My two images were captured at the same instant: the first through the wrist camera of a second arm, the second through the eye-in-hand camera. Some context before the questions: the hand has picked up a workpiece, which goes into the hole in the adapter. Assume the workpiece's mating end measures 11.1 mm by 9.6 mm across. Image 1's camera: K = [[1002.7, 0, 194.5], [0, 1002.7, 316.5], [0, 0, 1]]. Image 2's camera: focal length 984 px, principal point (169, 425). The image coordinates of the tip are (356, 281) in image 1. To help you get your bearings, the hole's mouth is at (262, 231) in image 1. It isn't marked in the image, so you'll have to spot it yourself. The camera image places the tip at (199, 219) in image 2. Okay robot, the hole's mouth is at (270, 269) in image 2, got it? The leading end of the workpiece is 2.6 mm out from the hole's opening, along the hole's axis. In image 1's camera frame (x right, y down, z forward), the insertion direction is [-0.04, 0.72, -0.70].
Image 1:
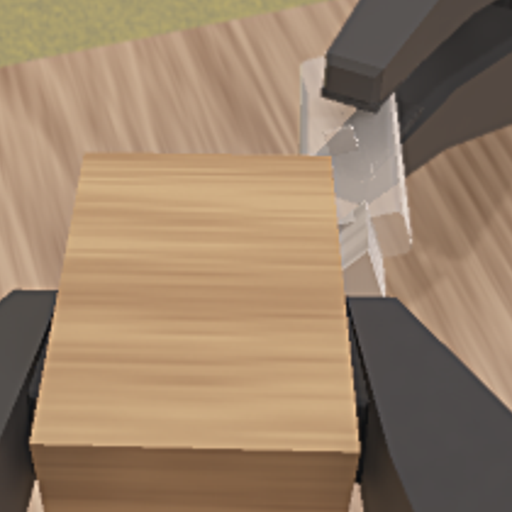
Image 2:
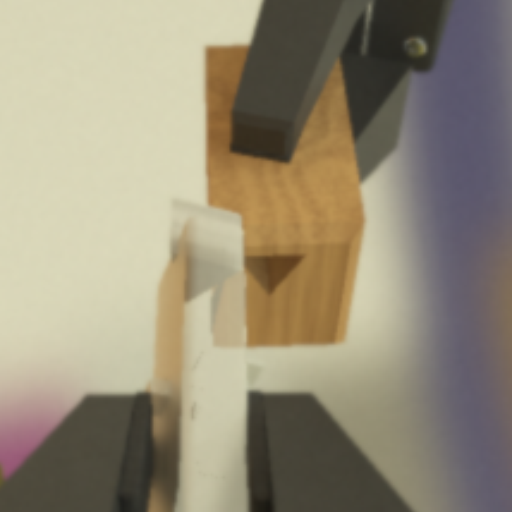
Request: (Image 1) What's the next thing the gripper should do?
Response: Tilt the workpiece's rear end 2° left and 2° to the near side, pivoting on its tip. Twist it 20° counterclockwise, as seen from its rear end. Move the workpiece 13 mm left and 13 mm to the near side. Then push it straight in.
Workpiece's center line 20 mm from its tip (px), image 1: (352, 200)
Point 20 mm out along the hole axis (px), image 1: (260, 146)
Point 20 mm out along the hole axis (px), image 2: (279, 365)
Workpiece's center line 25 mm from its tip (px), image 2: (197, 343)
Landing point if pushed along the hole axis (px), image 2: (199, 207)
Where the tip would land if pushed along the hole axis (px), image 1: (358, 293)
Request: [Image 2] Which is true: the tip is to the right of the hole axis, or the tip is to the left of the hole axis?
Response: Left
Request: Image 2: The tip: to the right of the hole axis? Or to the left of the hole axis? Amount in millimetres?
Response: 11 mm left
